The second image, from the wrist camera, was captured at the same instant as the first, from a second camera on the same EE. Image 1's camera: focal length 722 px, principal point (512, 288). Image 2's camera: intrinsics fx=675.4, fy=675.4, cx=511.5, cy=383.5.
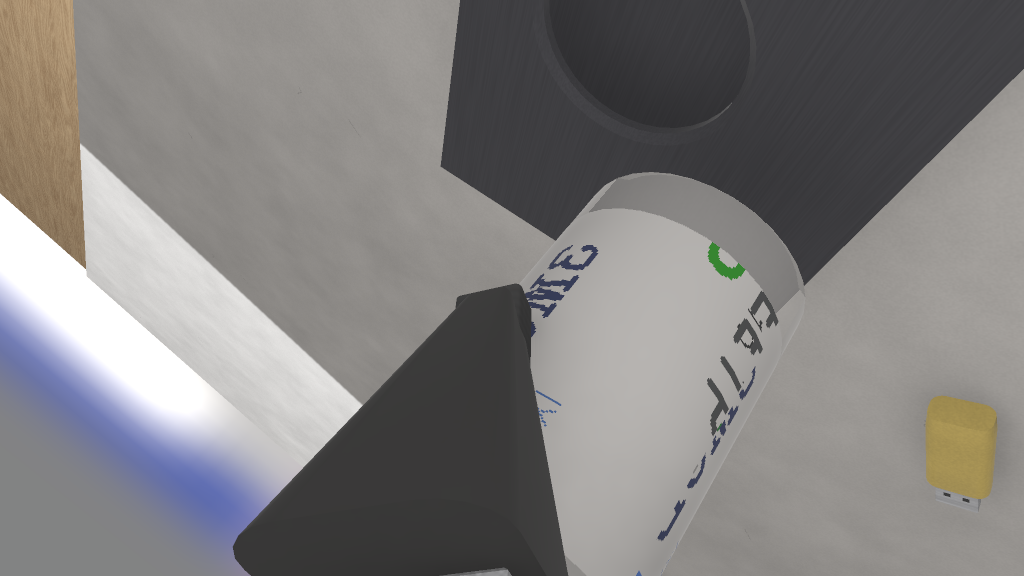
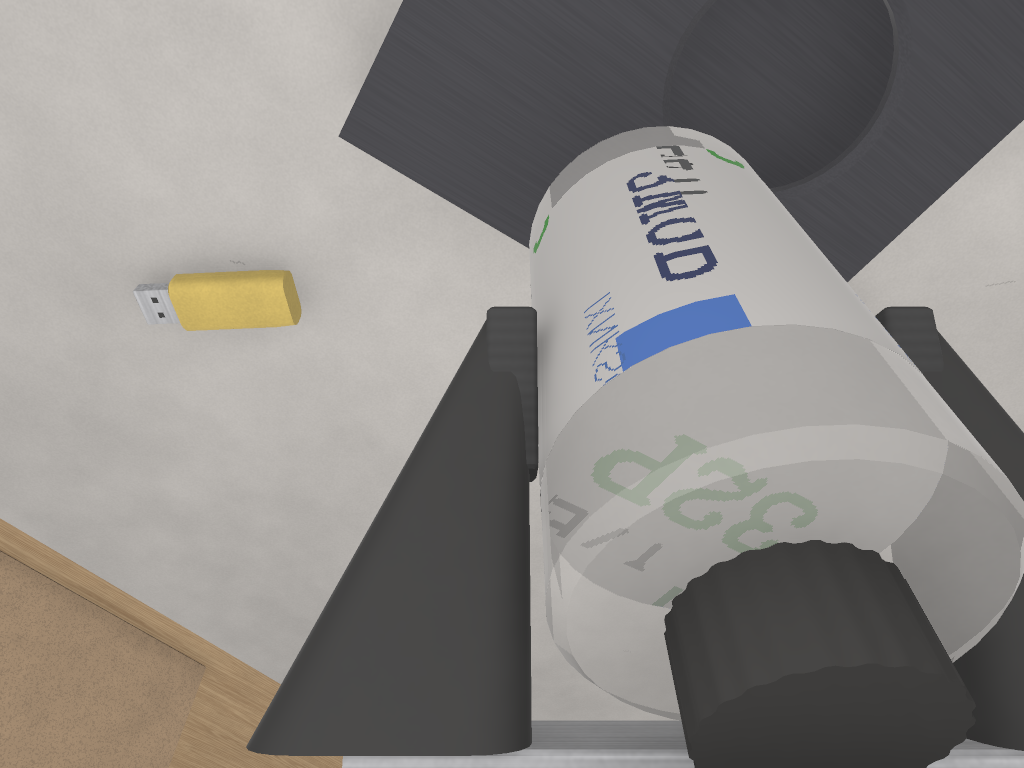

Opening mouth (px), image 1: (635, 42)
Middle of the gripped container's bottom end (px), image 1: (691, 262)
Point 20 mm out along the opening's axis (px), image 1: (589, 92)
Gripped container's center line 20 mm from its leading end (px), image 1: (643, 330)
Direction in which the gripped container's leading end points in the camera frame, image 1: [0.57, -0.67, 0.48]
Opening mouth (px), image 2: (784, 90)
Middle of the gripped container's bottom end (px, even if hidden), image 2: (646, 243)
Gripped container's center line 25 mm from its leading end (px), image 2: (668, 306)
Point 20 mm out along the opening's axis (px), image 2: (816, 119)
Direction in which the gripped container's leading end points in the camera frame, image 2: [0.00, -0.60, 0.80]
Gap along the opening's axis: 30.4 mm
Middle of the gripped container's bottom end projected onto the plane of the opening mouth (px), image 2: (626, 185)
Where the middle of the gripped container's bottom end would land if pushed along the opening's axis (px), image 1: (748, 173)

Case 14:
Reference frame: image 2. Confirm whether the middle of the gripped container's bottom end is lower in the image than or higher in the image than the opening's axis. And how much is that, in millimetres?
21.6 mm lower

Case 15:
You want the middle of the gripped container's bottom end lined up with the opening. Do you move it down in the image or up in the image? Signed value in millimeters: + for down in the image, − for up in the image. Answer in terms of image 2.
-21.6

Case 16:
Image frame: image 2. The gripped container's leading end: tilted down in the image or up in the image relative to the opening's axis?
Down
